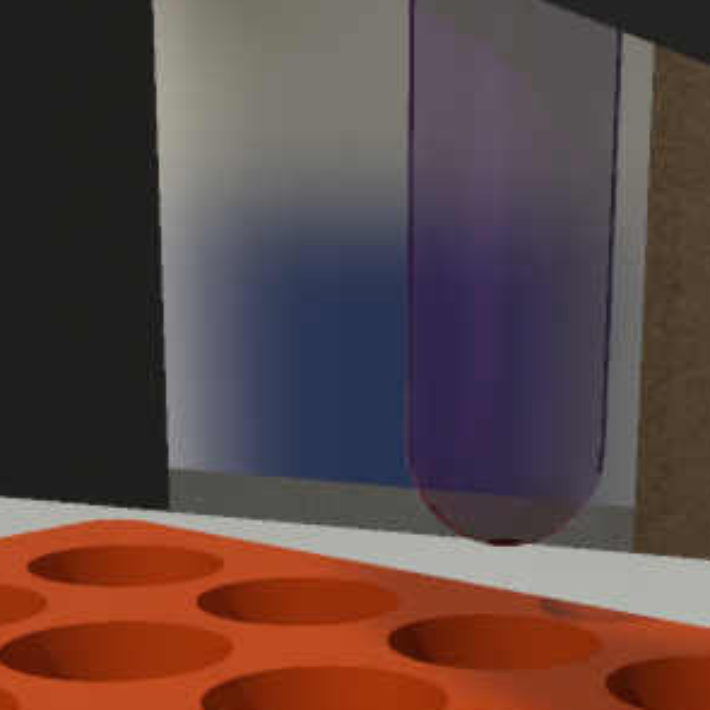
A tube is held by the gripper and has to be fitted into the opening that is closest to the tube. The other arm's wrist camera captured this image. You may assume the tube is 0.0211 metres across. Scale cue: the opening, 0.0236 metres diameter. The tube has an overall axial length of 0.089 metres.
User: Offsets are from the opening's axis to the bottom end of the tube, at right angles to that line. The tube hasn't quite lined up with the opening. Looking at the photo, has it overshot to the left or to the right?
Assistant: It has overshot to the right.
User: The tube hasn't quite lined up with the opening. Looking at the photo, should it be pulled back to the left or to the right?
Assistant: It should be pulled back to the left.
